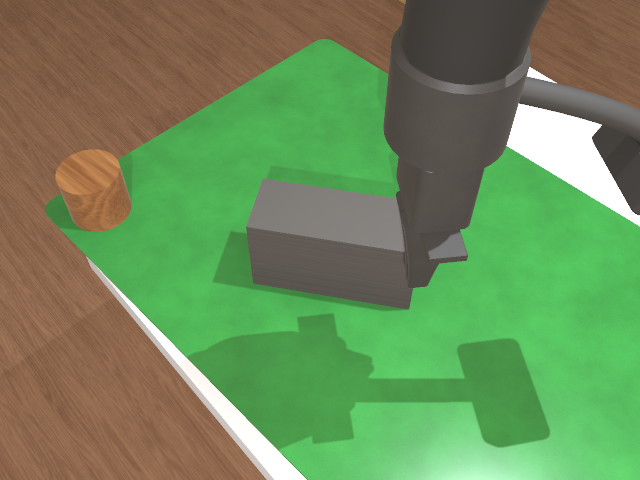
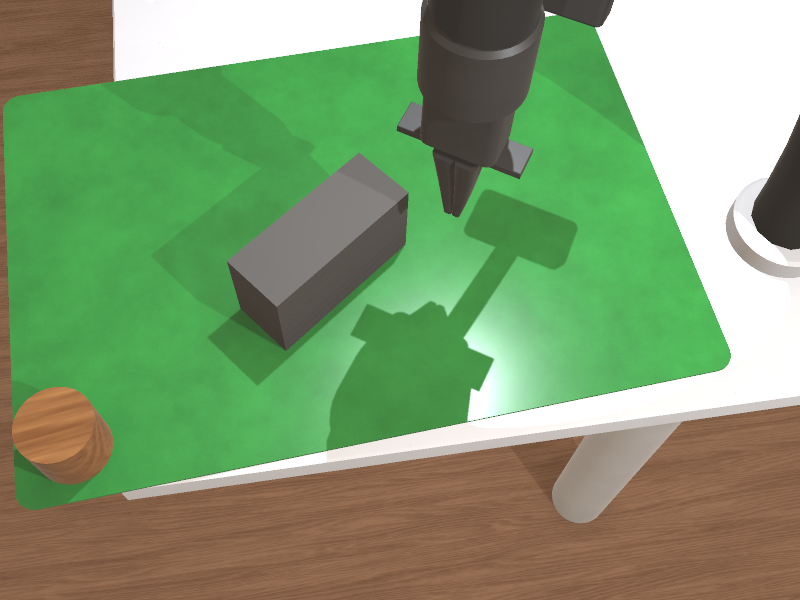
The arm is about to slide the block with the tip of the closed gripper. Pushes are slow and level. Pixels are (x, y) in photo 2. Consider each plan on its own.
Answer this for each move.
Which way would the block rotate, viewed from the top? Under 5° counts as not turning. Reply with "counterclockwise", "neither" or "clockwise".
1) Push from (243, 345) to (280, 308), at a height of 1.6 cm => neither
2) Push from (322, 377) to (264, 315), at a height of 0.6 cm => clockwise
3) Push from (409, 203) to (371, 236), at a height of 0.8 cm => neither
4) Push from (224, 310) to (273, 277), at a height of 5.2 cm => neither
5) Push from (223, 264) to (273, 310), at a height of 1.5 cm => counterclockwise
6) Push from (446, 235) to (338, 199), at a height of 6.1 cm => counterclockwise
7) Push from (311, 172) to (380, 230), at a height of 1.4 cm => clockwise
